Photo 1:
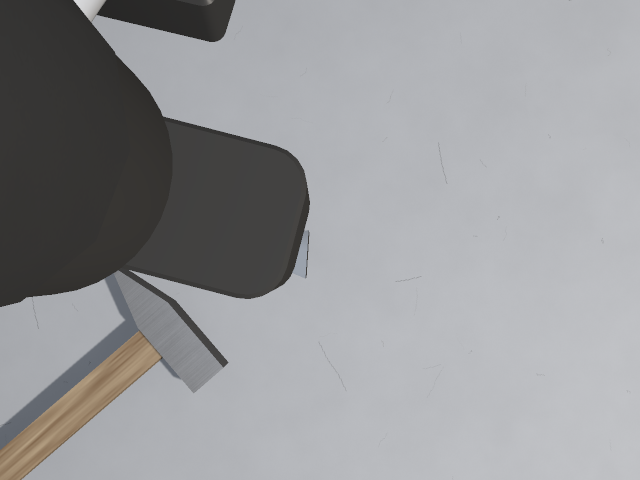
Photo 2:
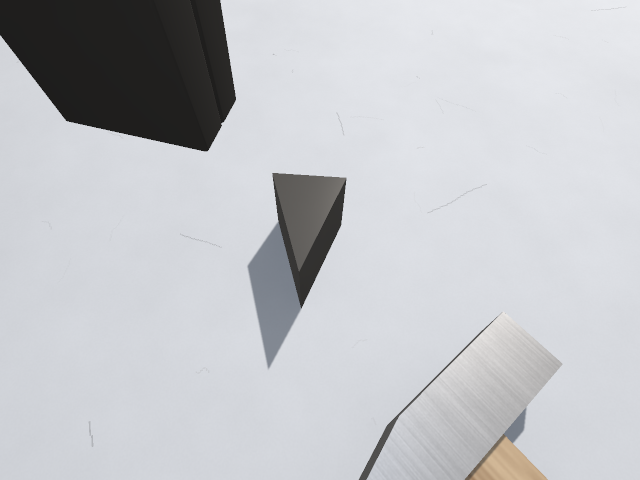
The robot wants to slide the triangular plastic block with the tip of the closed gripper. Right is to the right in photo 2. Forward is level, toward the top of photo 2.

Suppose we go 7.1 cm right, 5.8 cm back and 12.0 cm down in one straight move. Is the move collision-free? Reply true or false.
false
